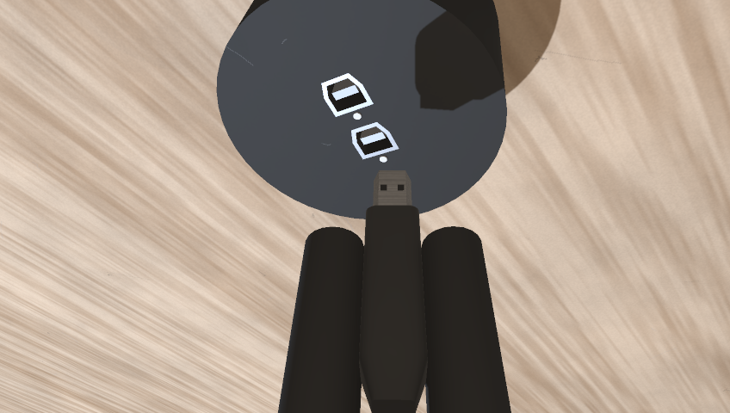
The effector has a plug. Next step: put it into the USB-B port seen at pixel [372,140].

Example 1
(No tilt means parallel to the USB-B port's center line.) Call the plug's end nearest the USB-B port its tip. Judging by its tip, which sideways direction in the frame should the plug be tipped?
Right
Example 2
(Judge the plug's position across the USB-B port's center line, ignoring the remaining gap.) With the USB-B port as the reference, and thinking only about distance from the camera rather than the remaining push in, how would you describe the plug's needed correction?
Further from the camera
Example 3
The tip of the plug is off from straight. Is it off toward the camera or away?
away
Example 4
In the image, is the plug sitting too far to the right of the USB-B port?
Yes
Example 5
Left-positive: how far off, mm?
-6.2 mm
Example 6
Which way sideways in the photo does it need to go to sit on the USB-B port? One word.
left
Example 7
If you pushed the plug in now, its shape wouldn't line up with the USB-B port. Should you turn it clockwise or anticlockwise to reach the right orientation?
Turn it anticlockwise.
